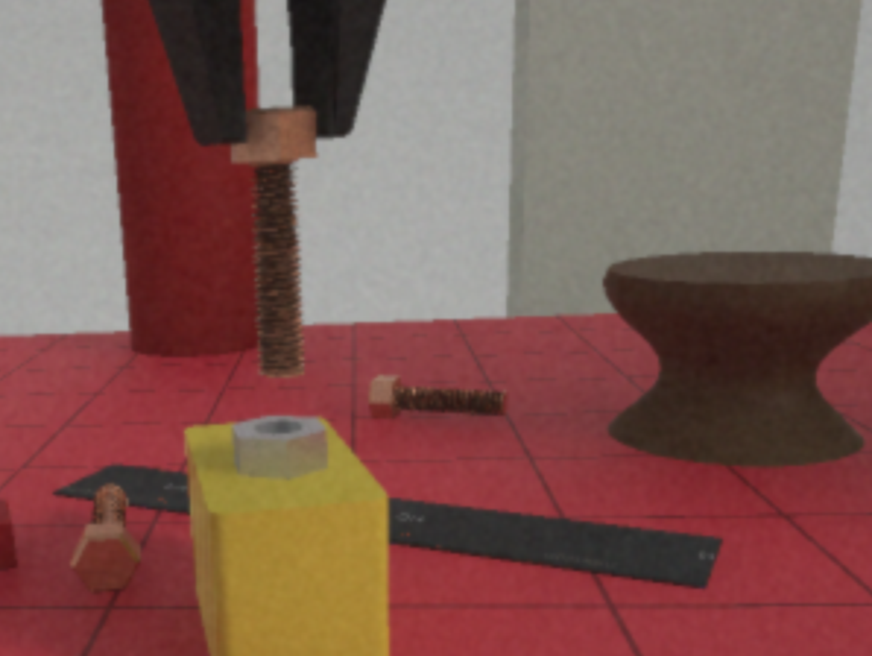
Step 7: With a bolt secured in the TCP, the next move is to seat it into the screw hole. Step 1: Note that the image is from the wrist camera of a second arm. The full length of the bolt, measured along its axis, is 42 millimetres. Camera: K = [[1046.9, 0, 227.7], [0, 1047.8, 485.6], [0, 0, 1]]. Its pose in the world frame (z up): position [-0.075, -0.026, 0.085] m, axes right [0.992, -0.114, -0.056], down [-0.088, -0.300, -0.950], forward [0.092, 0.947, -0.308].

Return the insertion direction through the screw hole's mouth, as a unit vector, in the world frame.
[0.00, 0.00, -1.00]

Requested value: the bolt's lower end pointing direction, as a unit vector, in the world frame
[0.00, 0.00, -1.00]

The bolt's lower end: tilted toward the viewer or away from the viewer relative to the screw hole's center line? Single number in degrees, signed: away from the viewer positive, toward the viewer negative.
0

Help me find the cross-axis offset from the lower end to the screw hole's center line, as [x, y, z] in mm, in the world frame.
[-1.3, -2.1, 0.0]

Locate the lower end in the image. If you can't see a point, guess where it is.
x=282, y=373

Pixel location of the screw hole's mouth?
x=278, y=427

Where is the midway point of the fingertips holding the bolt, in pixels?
x=271, y=141

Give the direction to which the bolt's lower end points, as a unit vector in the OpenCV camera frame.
[0.06, 0.95, 0.31]

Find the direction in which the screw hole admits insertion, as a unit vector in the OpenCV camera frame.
[0.06, 0.95, 0.31]

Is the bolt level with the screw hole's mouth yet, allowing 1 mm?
No

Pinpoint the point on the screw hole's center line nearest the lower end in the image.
x=276, y=376

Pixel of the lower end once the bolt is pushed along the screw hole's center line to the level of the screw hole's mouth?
x=284, y=423
